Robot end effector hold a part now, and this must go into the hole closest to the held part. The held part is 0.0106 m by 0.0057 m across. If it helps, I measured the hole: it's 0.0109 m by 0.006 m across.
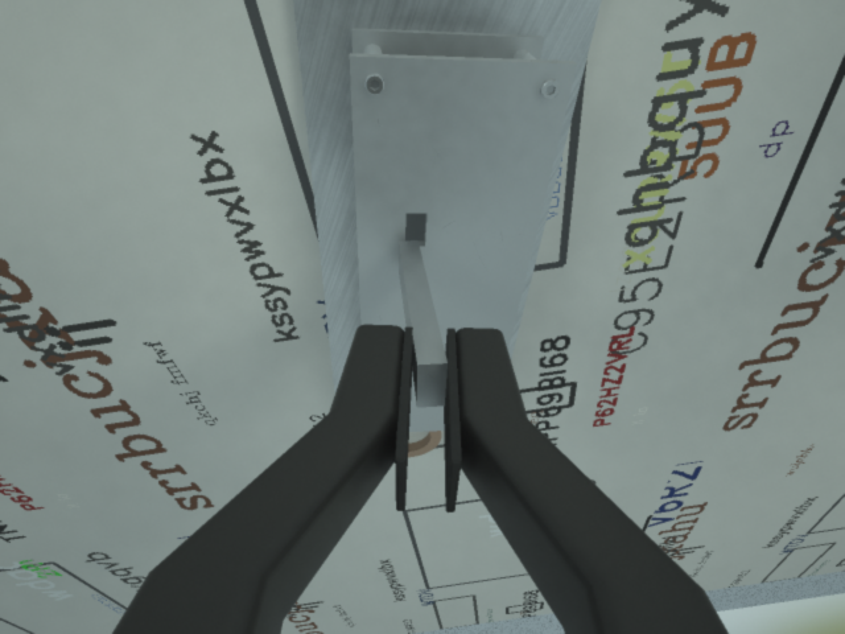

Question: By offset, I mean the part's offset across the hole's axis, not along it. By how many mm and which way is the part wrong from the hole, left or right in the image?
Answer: 3.3 mm left

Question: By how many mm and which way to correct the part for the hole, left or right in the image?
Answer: 3.3 mm right

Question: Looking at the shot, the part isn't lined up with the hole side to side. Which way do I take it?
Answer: Right

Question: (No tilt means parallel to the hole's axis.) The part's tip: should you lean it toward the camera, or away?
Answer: toward

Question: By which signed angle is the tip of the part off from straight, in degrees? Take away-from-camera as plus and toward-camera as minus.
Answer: +9°

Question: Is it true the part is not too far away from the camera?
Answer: No

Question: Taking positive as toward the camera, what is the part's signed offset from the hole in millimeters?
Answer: -7.6 mm

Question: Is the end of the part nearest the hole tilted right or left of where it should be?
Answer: left
